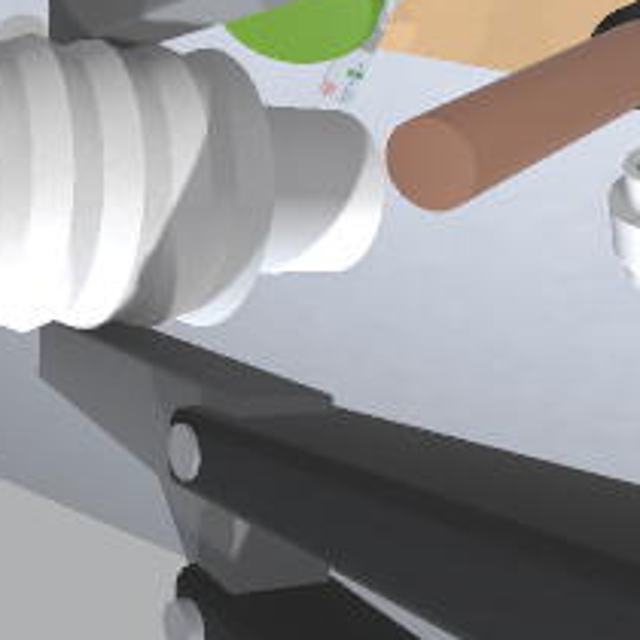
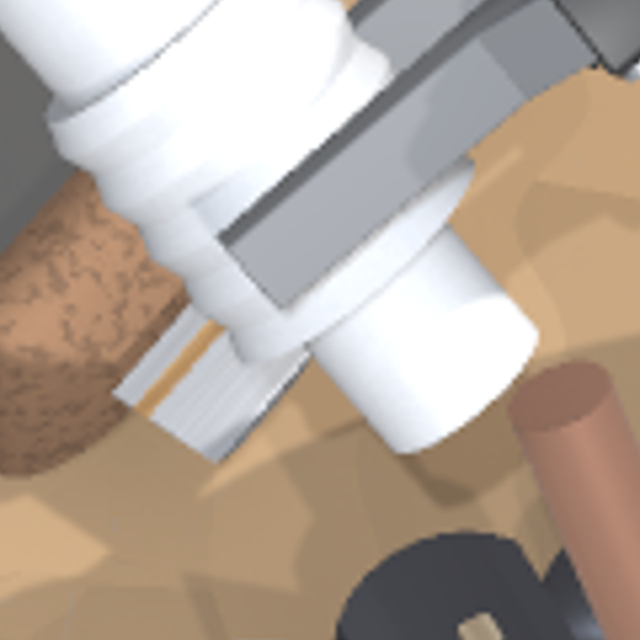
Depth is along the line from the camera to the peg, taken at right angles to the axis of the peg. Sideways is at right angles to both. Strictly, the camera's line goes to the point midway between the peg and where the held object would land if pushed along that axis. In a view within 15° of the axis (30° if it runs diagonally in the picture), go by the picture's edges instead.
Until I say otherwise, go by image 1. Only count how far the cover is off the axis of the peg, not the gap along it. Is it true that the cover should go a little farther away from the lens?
No
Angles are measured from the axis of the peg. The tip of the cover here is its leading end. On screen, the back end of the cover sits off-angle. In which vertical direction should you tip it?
Down
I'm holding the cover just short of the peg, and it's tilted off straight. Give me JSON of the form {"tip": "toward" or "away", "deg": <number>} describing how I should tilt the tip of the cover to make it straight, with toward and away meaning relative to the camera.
{"tip": "away", "deg": 6}
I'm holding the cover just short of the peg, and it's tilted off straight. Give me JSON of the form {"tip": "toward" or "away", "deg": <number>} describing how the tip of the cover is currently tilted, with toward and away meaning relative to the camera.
{"tip": "toward", "deg": 6}
